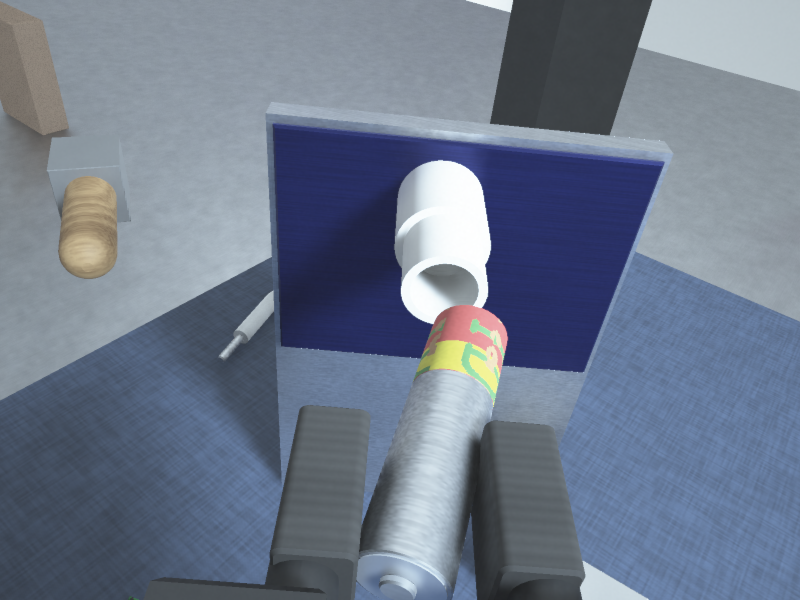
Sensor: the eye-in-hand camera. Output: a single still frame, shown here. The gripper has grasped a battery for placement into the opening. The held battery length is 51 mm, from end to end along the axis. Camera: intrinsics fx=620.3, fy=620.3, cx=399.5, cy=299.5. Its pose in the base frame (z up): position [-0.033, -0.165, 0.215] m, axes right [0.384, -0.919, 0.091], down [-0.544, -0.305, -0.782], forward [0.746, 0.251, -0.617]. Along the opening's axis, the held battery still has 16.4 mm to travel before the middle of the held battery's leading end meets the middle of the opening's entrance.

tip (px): (470, 332)
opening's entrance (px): (444, 291)
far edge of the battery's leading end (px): (471, 360)
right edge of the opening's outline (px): (478, 289)
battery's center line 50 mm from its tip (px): (399, 583)
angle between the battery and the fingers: 14 deg
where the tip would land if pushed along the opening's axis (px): (465, 281)
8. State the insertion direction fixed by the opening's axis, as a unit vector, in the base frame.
[0.93, 0.36, 0.00]
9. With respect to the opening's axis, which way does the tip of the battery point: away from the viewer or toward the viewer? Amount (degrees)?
0 deg
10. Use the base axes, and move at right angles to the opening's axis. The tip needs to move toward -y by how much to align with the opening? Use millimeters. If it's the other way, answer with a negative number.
-3.8
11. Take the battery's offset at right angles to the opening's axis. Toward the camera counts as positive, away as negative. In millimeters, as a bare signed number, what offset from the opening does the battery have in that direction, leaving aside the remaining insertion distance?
2.3
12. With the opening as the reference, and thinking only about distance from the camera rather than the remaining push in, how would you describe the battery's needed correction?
Further from the camera
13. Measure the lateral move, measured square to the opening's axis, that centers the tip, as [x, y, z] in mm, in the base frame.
[-1.4, 3.8, -3.1]
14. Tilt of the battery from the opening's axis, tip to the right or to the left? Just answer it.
right
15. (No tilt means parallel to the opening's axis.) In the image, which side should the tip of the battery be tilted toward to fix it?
Left
